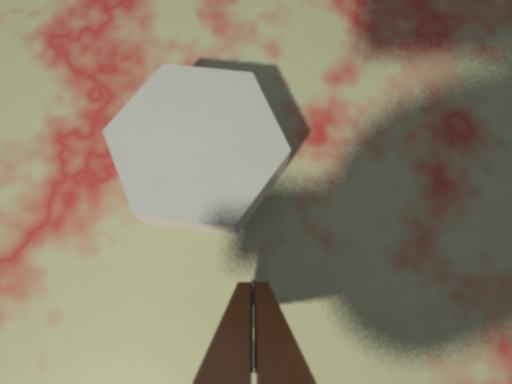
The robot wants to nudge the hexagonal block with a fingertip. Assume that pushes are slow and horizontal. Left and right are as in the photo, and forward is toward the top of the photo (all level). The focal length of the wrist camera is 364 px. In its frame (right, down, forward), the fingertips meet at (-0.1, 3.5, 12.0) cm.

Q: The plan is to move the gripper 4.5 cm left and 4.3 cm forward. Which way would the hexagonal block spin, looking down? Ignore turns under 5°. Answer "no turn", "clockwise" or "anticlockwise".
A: clockwise

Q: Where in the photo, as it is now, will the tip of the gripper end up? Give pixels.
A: (127, 175)
